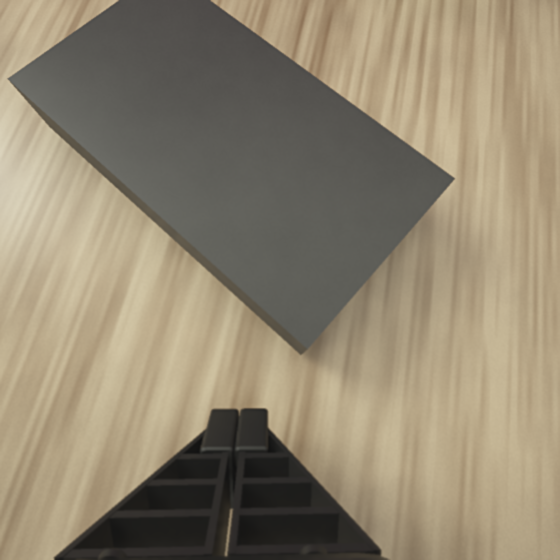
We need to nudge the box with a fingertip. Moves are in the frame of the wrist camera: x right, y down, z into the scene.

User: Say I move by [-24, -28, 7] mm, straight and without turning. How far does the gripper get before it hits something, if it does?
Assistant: All the way

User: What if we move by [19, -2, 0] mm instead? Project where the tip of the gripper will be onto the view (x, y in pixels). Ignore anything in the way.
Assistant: [300, 428]

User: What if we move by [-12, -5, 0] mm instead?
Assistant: [203, 420]
